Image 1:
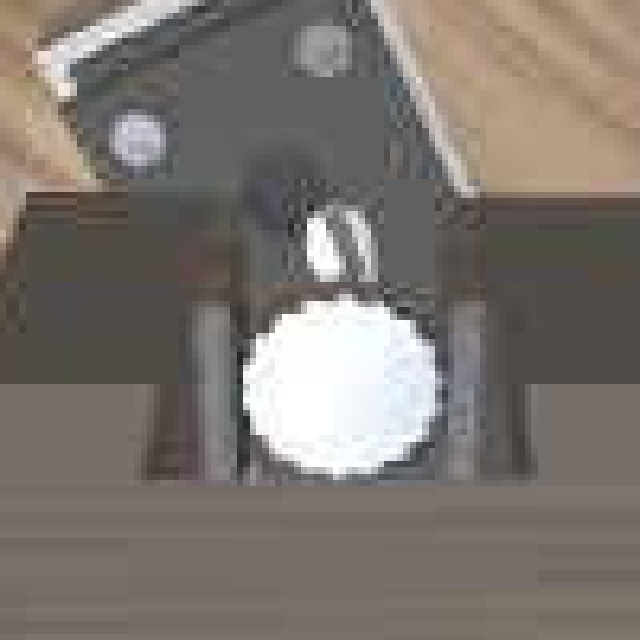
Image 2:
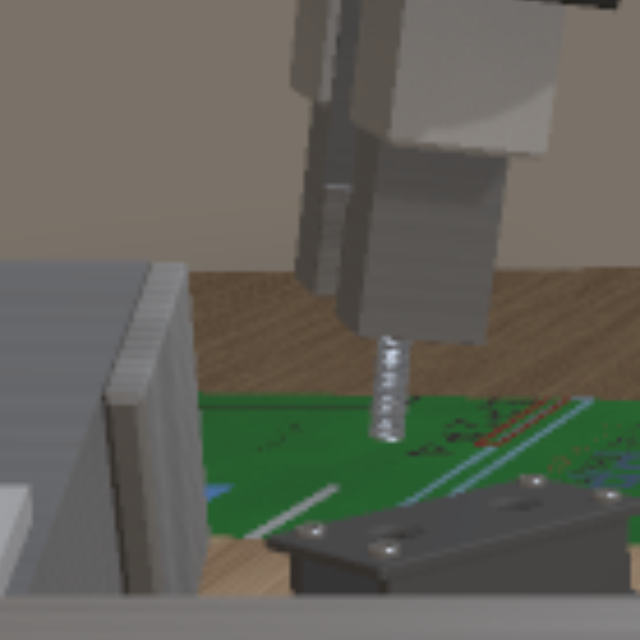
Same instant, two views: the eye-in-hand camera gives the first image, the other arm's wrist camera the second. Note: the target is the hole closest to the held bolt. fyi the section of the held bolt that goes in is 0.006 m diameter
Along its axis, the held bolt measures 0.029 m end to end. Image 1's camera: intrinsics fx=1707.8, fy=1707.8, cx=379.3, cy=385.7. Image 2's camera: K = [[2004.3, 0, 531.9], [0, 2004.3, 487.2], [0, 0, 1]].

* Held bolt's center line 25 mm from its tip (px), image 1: (341, 364)
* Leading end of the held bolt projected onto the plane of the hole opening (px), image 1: (323, 187)
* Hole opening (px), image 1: (293, 190)
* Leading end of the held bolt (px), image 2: (386, 436)
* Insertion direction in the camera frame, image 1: [-0.12, -0.37, 0.92]
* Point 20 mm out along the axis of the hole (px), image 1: (310, 254)
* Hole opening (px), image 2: (395, 531)
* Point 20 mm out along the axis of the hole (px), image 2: (391, 412)
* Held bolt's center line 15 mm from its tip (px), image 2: (393, 347)
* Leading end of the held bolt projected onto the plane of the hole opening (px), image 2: (390, 527)

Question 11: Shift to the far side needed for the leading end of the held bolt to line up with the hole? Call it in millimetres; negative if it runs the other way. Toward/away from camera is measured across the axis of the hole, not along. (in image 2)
-2.7

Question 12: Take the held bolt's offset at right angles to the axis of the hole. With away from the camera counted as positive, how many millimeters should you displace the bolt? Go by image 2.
-2.7 mm
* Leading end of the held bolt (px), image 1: (339, 234)
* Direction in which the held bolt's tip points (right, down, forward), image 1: [-0.03, -0.46, 0.89]
